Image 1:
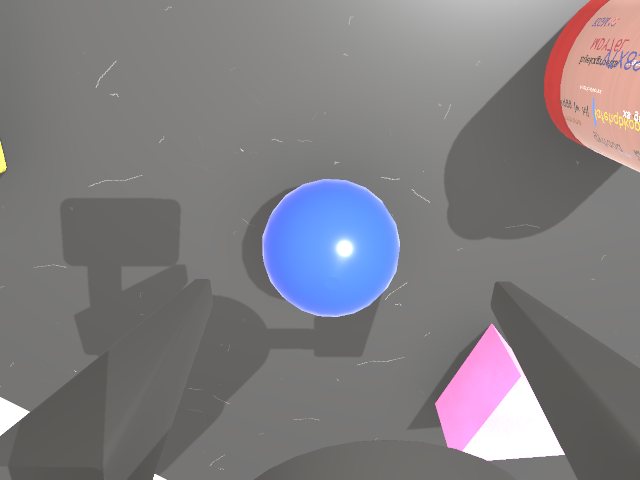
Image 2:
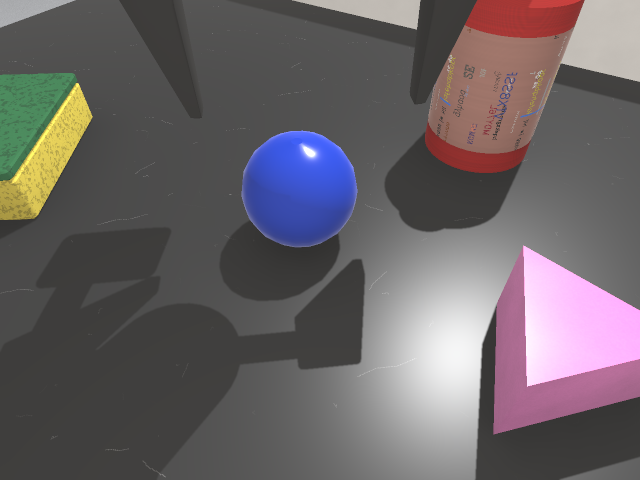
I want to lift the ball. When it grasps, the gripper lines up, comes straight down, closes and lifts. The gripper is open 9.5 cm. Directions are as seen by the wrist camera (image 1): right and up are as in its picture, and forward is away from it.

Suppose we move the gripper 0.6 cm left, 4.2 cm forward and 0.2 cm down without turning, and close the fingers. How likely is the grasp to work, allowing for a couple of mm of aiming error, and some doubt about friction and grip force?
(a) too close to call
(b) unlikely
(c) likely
a

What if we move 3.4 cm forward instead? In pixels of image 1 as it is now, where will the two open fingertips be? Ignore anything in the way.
(231, 283) and (460, 284)

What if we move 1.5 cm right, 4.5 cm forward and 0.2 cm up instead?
(270, 273) and (487, 275)

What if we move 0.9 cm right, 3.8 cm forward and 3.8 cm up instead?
(255, 192) and (480, 194)

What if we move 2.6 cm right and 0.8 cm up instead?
(287, 266) and (568, 268)

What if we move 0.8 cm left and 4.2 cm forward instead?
(215, 280) and (435, 281)

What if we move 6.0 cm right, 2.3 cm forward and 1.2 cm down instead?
(379, 315) and (623, 317)

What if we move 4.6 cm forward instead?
(237, 279) and (452, 281)
